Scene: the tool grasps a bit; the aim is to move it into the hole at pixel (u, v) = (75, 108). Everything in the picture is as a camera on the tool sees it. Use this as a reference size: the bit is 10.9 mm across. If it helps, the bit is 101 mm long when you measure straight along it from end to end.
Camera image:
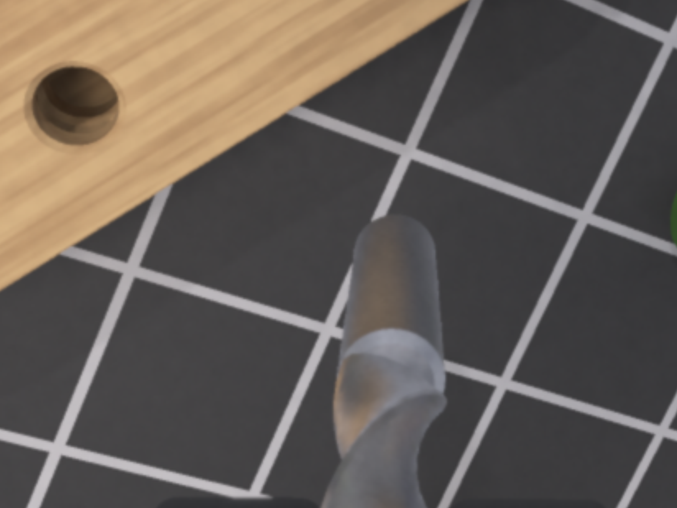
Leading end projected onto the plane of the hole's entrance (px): [366, 178]
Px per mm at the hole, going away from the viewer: 6.6
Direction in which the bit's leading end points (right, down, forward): [-0.08, -0.20, 0.98]
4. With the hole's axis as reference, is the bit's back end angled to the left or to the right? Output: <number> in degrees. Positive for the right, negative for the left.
-9.2
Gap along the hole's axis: 28.6 mm
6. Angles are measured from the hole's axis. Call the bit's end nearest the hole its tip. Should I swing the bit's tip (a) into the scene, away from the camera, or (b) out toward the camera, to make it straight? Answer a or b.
b
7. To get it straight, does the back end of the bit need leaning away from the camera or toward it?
Away from the camera
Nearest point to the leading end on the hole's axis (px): [56, 174]
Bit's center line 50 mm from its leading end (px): [390, 404]
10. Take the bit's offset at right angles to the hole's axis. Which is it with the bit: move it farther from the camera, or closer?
Move it closer to the camera, 15.8 mm.
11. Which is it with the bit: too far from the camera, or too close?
Too far from the camera, 15.8 mm.
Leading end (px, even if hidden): [394, 250]
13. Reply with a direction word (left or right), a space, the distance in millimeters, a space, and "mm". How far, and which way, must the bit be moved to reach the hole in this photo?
left 41.6 mm
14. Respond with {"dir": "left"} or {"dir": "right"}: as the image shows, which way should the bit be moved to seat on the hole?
{"dir": "left"}
